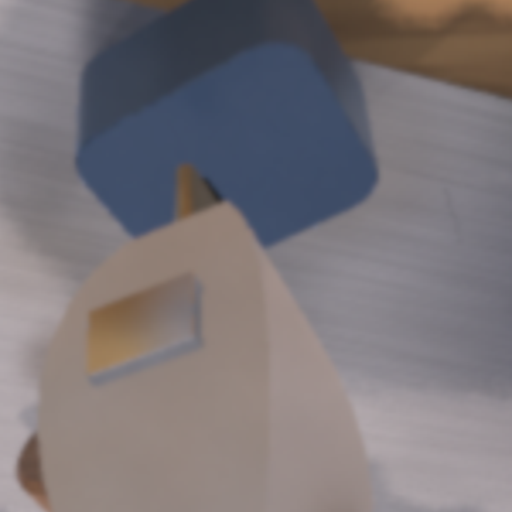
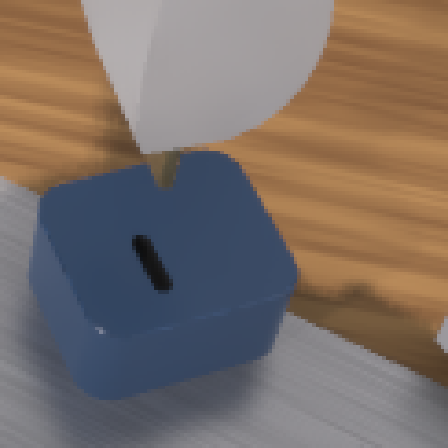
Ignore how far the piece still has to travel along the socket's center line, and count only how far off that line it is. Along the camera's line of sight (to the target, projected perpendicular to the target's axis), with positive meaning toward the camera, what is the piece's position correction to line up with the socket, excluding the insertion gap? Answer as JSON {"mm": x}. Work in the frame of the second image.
{"mm": 11.7}
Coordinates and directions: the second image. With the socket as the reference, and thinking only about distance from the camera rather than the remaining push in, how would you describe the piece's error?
Further from the camera than the target
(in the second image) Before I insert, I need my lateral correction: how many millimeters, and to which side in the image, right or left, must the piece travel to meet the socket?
3.1 mm, right
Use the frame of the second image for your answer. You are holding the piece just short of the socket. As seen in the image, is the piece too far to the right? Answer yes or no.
No
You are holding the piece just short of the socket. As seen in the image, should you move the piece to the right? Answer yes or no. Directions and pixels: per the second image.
Yes
